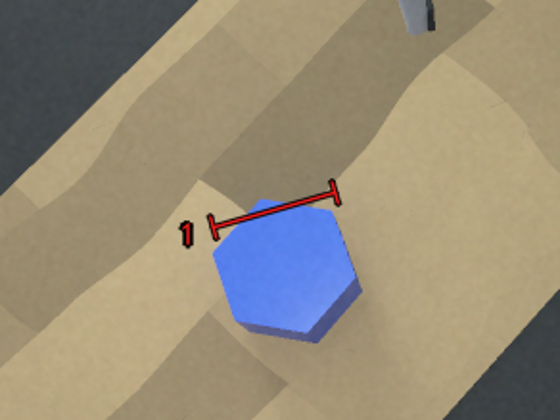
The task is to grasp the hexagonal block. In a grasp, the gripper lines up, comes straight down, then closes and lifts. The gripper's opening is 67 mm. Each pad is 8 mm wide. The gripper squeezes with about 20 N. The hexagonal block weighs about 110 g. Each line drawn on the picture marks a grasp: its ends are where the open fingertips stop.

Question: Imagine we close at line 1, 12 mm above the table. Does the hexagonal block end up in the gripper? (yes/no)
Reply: no
